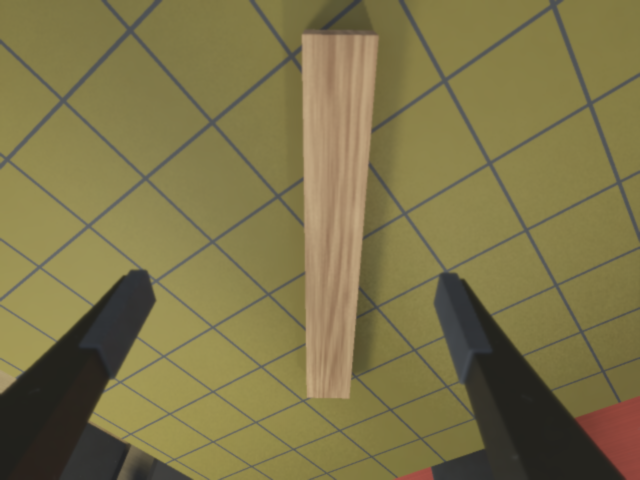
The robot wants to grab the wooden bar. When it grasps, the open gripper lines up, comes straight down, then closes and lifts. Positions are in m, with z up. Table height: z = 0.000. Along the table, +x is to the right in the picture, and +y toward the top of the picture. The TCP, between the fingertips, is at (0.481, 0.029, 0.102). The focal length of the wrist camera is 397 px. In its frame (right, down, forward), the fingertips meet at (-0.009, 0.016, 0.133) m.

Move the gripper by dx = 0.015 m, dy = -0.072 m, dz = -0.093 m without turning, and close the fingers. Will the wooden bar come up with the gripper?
Yes.

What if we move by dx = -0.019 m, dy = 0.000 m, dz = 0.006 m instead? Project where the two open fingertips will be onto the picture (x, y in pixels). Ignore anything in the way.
(85, 297) and (379, 300)

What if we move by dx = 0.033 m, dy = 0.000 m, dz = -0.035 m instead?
(265, 230) and (498, 232)
